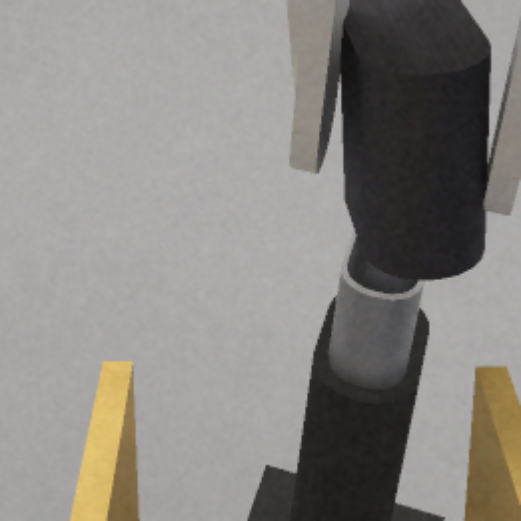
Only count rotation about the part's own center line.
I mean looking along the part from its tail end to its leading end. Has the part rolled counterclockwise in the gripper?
yes
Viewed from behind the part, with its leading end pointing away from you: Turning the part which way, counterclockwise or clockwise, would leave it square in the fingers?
clockwise
